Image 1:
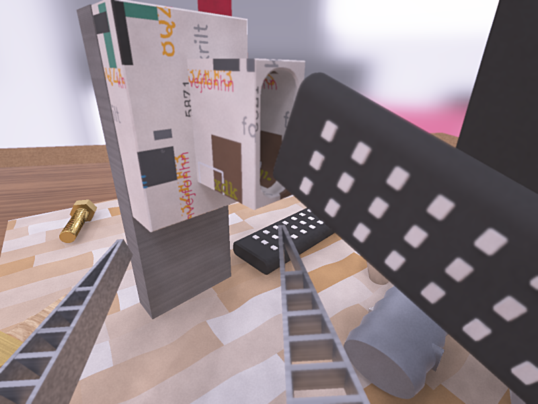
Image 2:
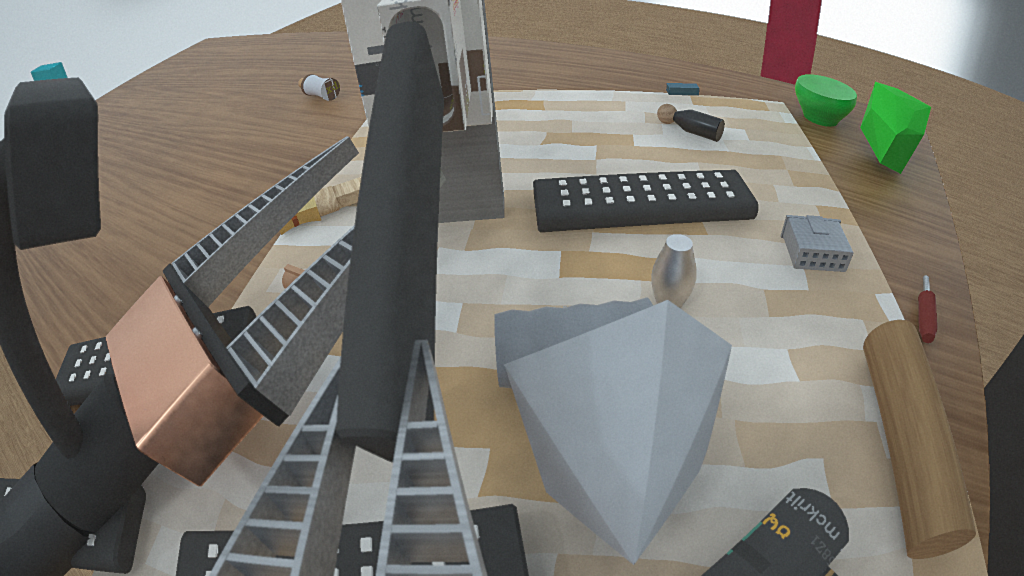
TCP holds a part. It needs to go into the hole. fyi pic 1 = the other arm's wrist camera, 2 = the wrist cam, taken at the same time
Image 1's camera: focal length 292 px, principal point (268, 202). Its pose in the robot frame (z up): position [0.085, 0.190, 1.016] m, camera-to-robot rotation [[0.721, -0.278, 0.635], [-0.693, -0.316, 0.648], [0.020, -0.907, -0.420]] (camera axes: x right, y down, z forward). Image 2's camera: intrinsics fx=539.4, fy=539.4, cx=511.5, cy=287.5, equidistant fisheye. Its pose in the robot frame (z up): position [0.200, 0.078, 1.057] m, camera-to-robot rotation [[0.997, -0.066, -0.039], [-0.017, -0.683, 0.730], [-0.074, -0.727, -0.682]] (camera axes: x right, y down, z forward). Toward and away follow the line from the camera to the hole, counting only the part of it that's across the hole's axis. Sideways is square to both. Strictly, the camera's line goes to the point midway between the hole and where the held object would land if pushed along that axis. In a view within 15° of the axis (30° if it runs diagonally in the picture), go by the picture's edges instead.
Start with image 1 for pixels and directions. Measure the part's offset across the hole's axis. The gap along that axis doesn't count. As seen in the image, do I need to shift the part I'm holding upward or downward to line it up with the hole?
downward
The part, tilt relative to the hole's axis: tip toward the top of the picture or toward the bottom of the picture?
up
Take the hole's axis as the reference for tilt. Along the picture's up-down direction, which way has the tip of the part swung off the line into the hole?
Upward
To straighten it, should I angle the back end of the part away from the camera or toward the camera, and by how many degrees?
Toward the camera, 6 degrees
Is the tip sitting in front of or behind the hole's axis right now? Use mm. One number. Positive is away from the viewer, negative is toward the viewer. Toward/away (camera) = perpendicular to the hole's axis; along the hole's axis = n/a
-1.6
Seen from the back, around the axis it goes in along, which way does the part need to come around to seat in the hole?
Clockwise
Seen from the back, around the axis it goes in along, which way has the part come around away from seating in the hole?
Counterclockwise
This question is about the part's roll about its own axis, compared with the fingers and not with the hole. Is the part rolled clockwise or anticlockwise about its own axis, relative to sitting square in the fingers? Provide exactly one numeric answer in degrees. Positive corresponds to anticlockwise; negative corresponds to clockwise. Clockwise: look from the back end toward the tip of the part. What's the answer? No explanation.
0
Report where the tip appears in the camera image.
(295, 130)
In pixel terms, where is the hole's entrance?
(279, 137)
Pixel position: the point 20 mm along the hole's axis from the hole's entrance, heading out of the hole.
(321, 148)
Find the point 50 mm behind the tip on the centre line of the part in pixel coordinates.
(416, 220)
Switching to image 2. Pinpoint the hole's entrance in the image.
(422, 69)
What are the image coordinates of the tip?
(417, 66)
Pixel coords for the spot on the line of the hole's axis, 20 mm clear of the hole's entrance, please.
(415, 89)
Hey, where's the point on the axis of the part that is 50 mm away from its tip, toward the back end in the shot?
(405, 177)
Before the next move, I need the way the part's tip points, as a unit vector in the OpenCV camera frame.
[-0.04, -0.90, 0.44]
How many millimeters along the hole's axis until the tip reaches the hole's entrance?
8.1 mm
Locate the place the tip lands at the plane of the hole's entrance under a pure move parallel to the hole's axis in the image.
(420, 59)
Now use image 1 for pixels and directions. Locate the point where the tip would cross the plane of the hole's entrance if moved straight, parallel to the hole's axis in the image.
(279, 126)
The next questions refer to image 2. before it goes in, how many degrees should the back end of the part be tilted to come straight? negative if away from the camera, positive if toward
+18°
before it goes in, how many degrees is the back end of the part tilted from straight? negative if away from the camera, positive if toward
-18°
